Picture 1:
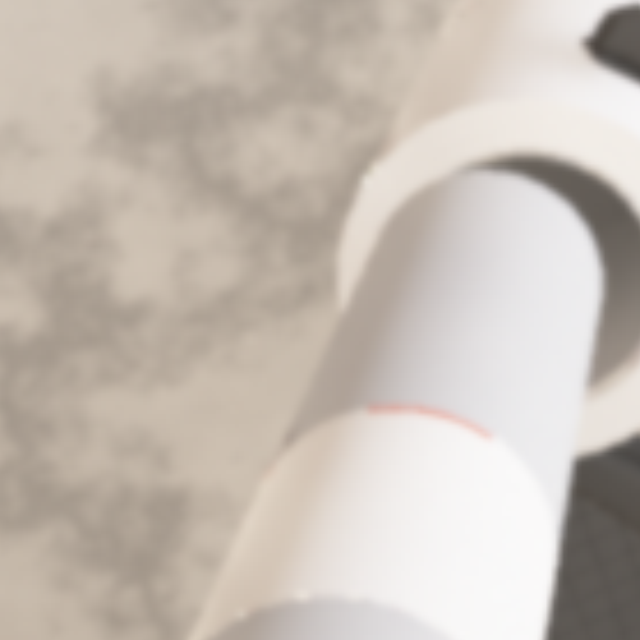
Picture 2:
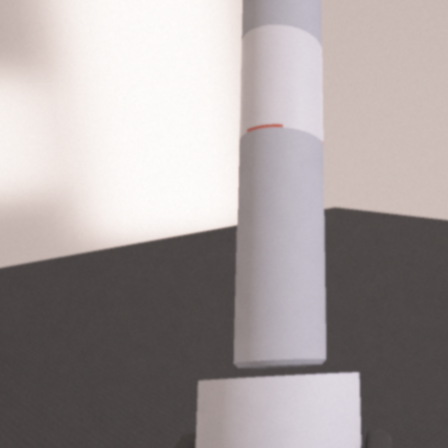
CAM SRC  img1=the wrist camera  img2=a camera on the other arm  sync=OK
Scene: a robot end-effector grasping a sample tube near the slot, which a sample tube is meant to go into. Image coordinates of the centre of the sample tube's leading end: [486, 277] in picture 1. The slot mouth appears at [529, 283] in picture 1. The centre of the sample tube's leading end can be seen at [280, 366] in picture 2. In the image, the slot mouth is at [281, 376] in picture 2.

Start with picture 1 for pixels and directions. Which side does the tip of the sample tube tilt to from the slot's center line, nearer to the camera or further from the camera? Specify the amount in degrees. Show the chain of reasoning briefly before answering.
If it were straight, the sample tube would be seen about 20° from end-on
It's seen about 20° from end-on
Its tail end leans 20 - 20 = 0°
Final answer: 0°
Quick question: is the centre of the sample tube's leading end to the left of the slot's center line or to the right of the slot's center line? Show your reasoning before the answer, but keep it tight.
Tip at [486, 277], slot at [529, 283]
Gap along the axis ≈ 2.2 mm
Pushed straight in, it lands at [489, 268]
Its miss has a component of 42.9 px to the left
Scale that way ≈ 12.24 px/mm
Offset = 42.9 / 12.24 = 3.5 mm
Final answer: Left
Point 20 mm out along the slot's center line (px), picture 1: [505, 374]
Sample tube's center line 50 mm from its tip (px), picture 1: [401, 550]
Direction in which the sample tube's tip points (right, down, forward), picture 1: [-0.01, -0.26, 0.97]
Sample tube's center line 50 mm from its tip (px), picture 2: [281, 144]
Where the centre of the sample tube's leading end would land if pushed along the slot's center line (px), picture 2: [280, 377]
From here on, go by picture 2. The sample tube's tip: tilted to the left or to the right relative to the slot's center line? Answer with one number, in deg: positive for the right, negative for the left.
0
